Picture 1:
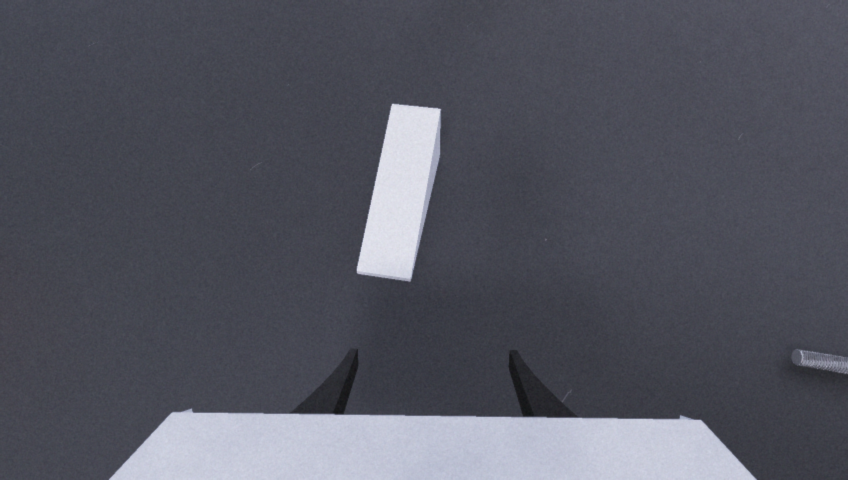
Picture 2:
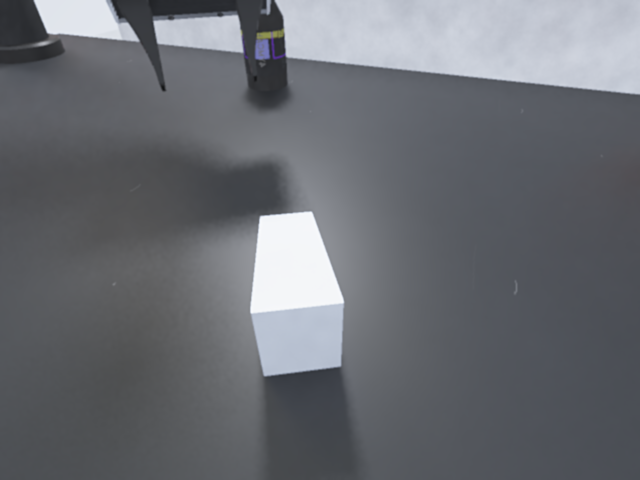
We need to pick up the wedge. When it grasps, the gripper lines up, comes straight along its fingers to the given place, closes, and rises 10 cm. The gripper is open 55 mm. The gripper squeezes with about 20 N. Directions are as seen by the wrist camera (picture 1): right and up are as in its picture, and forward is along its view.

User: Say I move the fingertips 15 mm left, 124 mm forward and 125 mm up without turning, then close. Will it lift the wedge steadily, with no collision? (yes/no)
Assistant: yes
